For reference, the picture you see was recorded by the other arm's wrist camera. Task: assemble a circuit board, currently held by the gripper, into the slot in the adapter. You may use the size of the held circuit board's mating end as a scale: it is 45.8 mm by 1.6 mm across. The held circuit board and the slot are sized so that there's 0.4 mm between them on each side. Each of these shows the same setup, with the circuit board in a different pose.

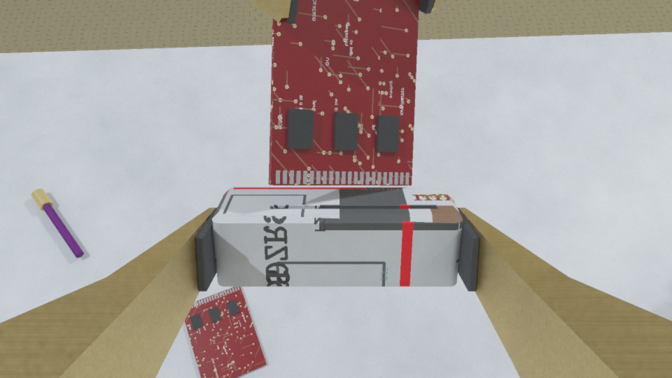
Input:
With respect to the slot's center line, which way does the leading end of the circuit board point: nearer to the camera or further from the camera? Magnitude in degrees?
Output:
Nearer, 19 degrees

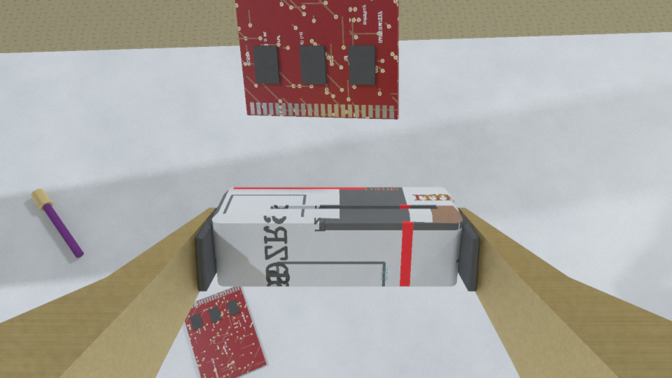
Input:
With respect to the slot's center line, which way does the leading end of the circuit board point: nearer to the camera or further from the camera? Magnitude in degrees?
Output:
0 degrees

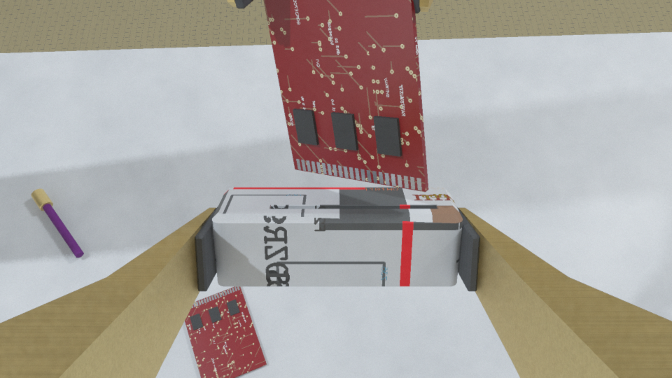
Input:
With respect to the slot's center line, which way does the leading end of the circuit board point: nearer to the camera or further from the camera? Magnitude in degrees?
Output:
Further, 4 degrees

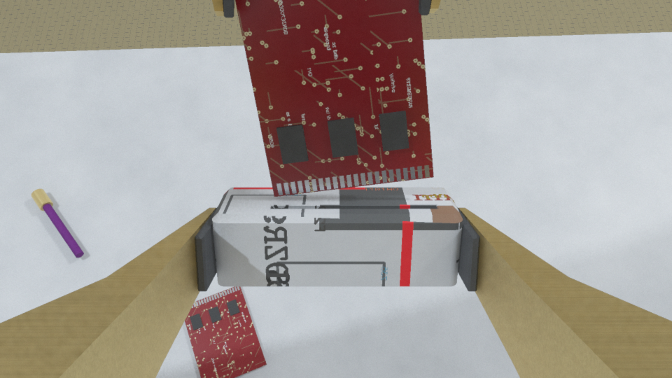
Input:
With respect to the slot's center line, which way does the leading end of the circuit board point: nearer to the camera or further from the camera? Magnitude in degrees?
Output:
Further, 1 degree

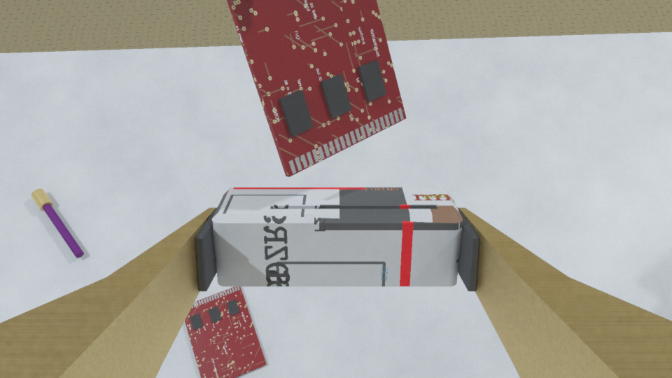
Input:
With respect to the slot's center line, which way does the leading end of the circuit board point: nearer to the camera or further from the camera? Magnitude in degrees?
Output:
Nearer, 3 degrees
